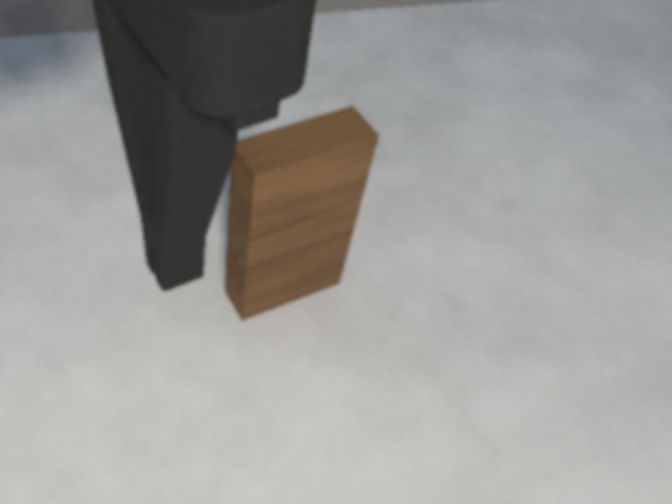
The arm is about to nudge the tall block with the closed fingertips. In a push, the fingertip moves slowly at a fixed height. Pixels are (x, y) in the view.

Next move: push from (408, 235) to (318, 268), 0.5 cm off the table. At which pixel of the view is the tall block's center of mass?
(292, 222)

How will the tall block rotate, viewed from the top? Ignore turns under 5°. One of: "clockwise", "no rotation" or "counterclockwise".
no rotation
